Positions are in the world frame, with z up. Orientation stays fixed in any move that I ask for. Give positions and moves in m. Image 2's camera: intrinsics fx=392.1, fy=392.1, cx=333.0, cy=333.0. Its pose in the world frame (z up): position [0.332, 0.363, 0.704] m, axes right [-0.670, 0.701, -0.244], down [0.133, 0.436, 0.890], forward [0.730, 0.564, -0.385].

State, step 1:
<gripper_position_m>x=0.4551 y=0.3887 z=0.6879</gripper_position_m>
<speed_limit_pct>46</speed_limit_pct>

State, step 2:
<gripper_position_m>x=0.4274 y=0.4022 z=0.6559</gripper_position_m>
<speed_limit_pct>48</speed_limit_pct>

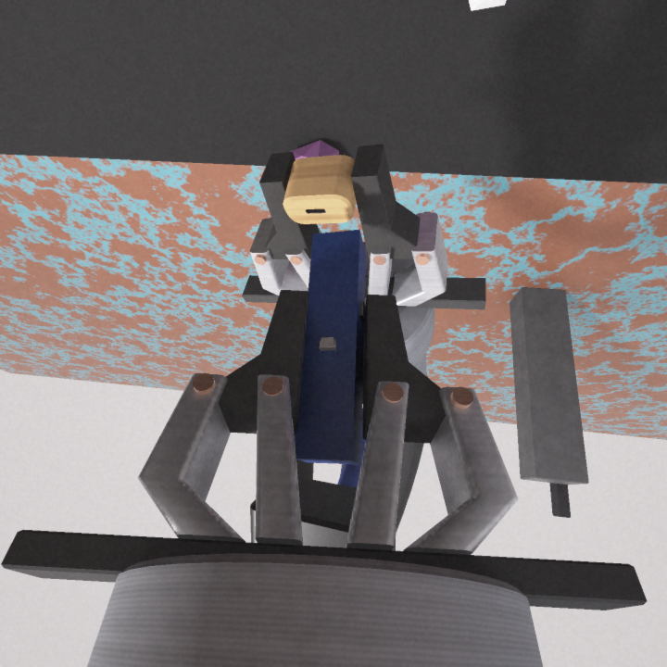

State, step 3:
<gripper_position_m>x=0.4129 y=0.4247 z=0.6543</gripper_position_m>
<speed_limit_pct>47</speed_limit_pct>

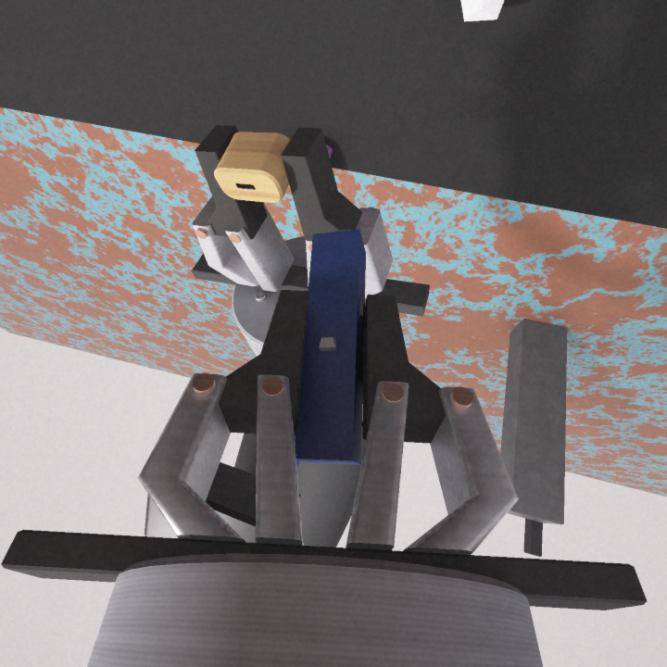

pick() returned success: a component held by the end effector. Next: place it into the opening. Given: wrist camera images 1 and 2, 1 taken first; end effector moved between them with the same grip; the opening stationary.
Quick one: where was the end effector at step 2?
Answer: x=0.4274 y=0.4022 z=0.6559
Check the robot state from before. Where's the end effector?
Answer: x=0.4129 y=0.4247 z=0.6543
